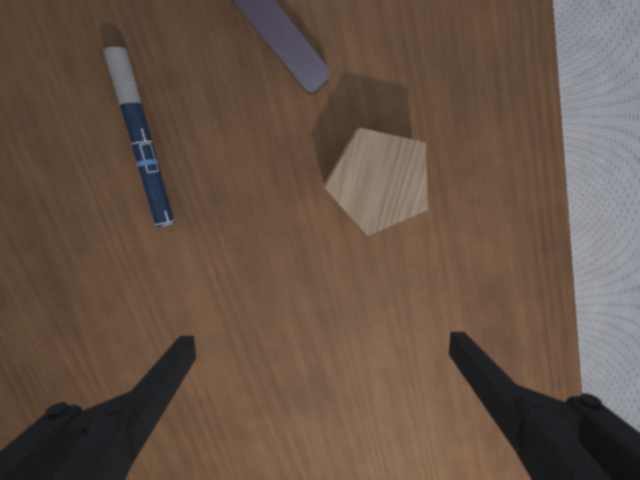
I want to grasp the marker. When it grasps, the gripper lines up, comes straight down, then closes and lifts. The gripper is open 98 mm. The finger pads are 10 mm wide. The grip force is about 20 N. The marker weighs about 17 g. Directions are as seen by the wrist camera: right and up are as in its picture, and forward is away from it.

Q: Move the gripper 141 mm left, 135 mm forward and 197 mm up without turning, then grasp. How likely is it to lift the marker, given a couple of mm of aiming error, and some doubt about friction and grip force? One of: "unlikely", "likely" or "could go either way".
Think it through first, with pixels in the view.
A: Open fingertips: [79, 41] and [204, 40]
Their height above the table: 4 mm
Way in: clear.
Between the pads: nothing. They close 2 mm to the side of it.
Answer: unlikely

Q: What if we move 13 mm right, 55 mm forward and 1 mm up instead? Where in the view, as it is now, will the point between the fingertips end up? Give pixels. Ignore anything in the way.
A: [346, 311]

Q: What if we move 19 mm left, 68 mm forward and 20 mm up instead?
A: [290, 275]

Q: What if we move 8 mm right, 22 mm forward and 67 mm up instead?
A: [340, 182]

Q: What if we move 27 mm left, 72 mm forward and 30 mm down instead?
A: [277, 358]
